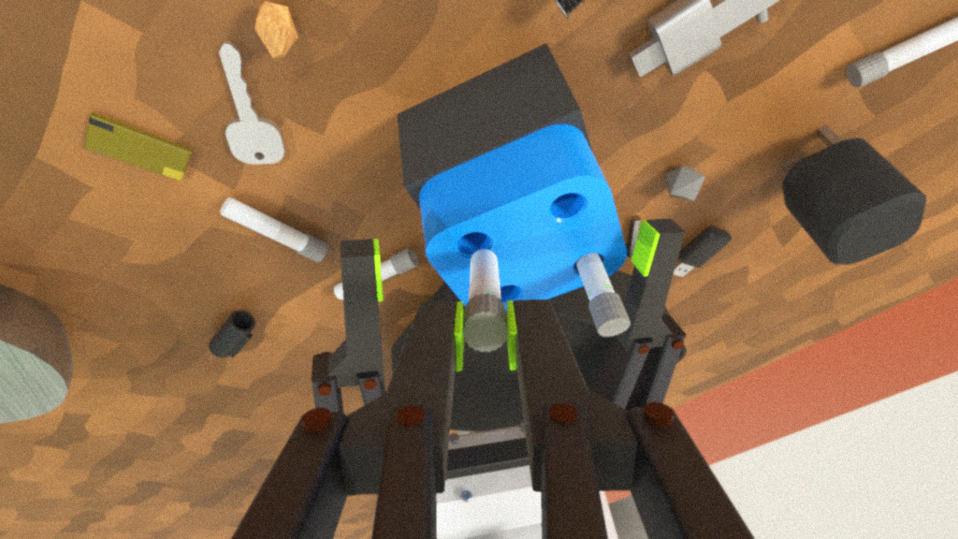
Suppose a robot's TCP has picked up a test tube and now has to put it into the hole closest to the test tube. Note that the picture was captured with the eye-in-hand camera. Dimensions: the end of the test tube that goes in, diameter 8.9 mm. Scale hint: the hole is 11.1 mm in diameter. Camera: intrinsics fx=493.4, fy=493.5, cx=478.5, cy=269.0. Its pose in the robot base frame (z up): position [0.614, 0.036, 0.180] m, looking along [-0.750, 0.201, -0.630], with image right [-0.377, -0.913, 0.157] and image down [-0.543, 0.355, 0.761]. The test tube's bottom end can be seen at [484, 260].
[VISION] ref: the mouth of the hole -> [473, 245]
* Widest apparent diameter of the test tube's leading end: 24 px
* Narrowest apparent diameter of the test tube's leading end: 22 px
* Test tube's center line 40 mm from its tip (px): [485, 313]
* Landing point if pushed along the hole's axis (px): [482, 253]

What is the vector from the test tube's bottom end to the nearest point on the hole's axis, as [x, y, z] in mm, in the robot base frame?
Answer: [5.3, 1.0, 0.0]

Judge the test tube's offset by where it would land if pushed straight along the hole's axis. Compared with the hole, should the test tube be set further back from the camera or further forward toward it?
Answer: Further forward

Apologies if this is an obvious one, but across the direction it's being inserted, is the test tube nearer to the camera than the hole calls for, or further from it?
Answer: further

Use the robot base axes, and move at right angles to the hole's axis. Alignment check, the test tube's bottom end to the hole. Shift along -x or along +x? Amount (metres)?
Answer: +x, 0.005 m

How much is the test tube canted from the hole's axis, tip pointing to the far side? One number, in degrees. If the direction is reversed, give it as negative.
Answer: 30.0

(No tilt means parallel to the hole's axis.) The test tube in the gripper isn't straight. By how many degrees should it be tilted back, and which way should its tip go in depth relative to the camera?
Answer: 30.0°, tip toward the camera

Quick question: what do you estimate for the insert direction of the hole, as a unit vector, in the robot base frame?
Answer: [0.00, 0.00, -1.00]

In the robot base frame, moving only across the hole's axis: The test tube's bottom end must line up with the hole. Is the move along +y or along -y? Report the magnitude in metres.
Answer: +y, 0.001 m

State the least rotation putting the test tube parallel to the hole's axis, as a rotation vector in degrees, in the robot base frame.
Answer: [-3, -30, 0]

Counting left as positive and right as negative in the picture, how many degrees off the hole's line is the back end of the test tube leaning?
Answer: 4.1°
